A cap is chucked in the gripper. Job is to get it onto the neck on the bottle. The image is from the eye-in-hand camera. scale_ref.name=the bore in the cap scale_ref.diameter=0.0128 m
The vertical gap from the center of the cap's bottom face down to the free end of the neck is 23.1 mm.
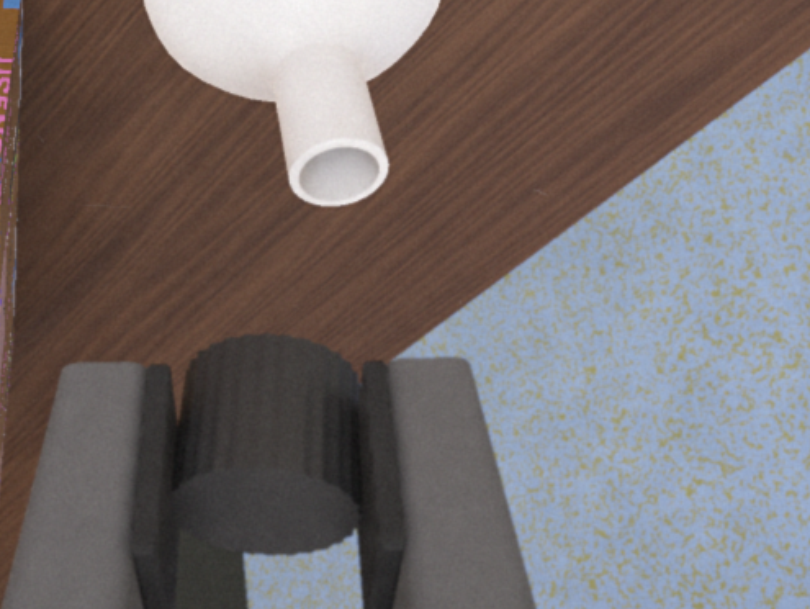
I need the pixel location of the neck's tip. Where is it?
(339, 174)
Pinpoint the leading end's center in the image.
(272, 383)
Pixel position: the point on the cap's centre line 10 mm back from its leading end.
(266, 479)
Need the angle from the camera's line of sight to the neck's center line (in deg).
51
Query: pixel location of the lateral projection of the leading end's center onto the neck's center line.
(377, 346)
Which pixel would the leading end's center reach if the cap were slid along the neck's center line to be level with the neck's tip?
(250, 208)
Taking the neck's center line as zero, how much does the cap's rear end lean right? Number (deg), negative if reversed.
-10
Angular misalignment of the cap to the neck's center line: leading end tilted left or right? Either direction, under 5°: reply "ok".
Right
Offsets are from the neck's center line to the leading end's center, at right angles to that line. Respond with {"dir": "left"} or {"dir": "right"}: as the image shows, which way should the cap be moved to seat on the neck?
{"dir": "right"}
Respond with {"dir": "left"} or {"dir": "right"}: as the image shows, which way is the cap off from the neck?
{"dir": "left"}
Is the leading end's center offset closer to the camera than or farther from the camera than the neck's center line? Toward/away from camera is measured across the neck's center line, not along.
Farther
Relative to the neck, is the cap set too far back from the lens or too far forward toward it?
Too far back from the lens, 3.3 mm.
